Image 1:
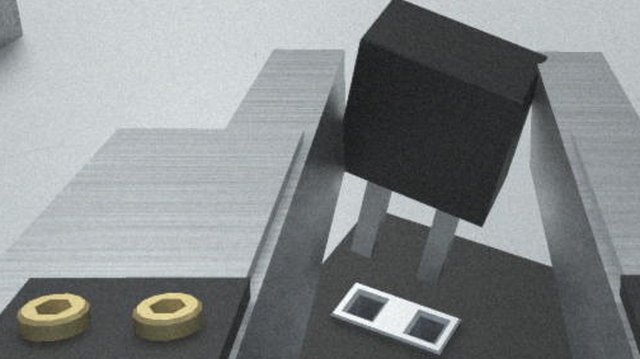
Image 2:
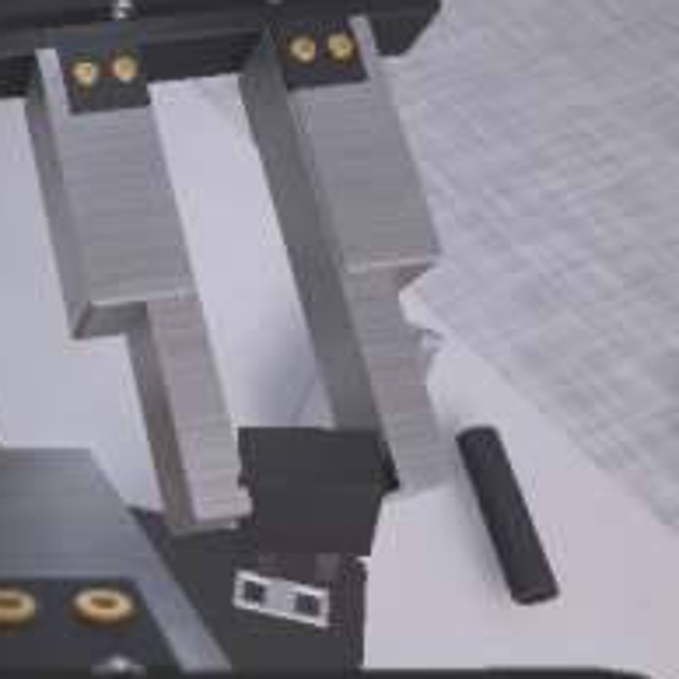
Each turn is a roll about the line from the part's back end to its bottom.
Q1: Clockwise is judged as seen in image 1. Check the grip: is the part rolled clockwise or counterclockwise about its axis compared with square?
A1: Clockwise
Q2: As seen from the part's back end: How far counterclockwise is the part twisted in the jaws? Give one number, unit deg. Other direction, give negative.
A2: -20
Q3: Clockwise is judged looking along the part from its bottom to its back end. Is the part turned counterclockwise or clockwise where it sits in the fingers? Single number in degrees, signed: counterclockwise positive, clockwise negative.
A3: 20
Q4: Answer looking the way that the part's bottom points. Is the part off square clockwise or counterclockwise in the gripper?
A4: Clockwise
